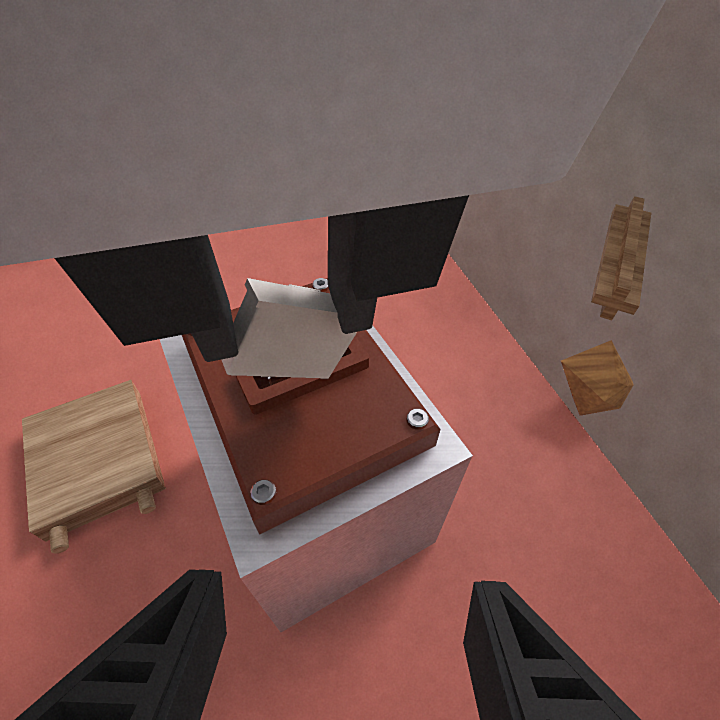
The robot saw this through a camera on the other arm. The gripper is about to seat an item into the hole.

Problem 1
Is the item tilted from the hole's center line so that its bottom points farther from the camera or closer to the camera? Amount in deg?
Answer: closer, 8 degrees
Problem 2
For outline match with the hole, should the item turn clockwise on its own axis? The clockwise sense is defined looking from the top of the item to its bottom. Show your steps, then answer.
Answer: Across its bottom, its midline runs from [222, 364] to [323, 369]
Matched to the hole, that would run from [223, 366] to [323, 368]
So it's rolled about 2° clockwise
Final answer: no
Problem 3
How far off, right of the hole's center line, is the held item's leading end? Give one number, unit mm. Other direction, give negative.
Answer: -7.8
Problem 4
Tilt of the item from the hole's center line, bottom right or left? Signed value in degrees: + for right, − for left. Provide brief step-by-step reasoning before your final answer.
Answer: Bottom at [277, 367]
20 mm back along its center line: [305, 313]
If it were straight, that would be at [267, 318]
The difference has a component of 39.2 px right
At about 3.87 px/mm, that's 39.2 / 3.87 = 10.1 mm
Its top leans asin(10.1 / 20) = 30° that way, so its bottom points left
Final answer: -30
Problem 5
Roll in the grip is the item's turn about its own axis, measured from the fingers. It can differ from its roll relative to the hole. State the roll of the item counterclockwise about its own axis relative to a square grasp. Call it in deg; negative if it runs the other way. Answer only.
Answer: 12
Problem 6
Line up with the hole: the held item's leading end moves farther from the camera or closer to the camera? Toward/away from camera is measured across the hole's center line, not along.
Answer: farther
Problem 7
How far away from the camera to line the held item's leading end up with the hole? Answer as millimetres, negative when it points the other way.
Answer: 12.9
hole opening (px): [302, 361]
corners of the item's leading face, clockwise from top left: [218, 353], [318, 360], [329, 379], [226, 375]
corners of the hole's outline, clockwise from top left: [250, 370], [340, 336], [352, 353], [259, 390]
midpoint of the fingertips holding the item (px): [285, 318]
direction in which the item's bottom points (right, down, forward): [-0.47, 0.73, 0.50]
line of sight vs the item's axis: 54 degrees
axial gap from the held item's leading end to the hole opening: 14.9 mm
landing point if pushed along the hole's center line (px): [283, 396]
